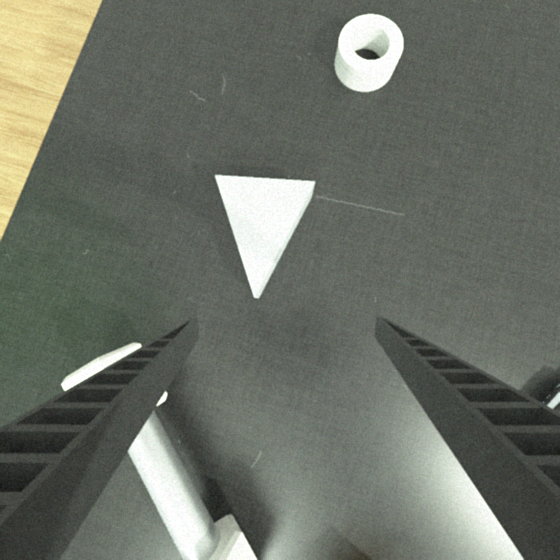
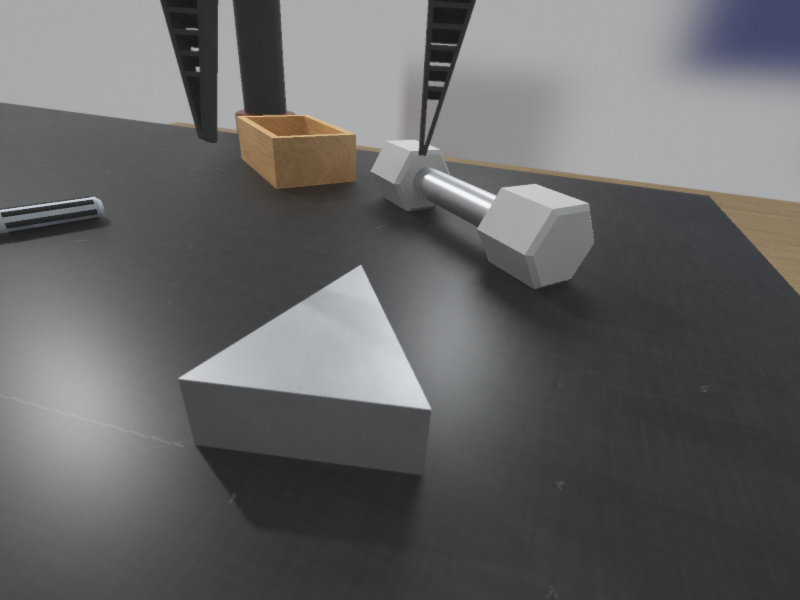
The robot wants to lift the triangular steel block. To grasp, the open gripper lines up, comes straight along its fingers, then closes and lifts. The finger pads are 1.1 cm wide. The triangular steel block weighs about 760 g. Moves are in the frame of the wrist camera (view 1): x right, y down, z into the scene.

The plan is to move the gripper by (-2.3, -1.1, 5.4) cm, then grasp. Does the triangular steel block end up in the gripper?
No.

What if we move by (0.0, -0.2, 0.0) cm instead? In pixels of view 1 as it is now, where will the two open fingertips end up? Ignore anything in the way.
(198, 325) and (375, 323)

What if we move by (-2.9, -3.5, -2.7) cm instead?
(109, 257) and (329, 254)

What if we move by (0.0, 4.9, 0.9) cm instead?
(203, 411) and (369, 411)
